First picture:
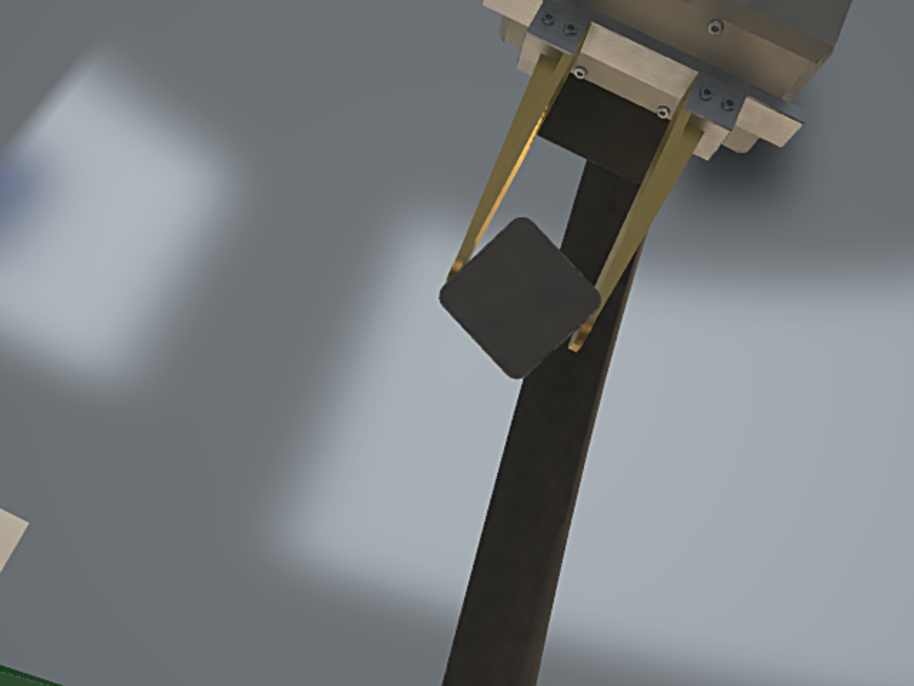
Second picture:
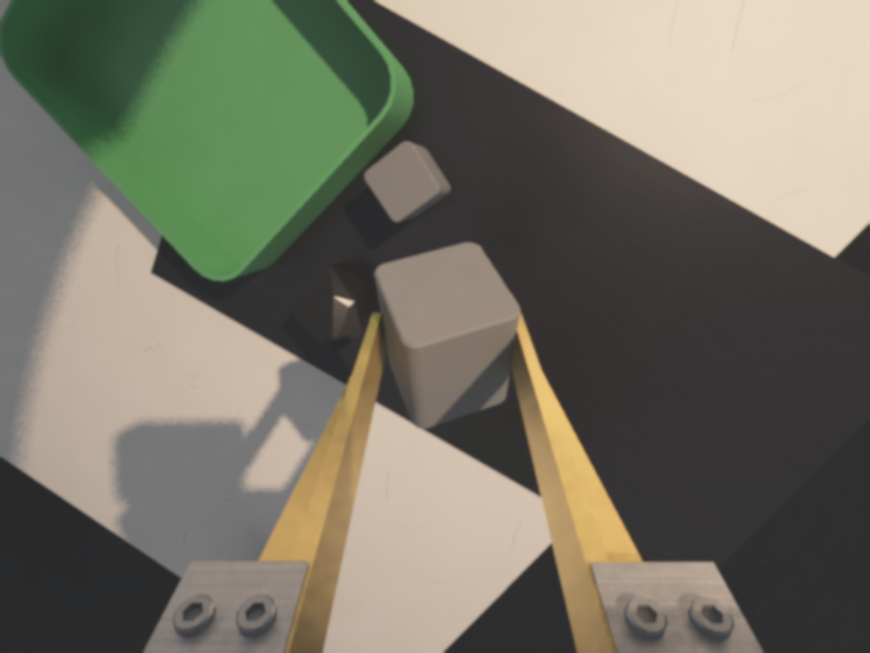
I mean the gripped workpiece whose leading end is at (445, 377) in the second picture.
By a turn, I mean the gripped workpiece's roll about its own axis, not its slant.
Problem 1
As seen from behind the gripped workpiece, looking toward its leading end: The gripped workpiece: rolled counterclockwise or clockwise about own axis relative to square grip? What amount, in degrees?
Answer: 20° counterclockwise
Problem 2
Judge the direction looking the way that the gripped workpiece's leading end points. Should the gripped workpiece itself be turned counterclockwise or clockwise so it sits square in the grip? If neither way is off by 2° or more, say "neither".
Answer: clockwise
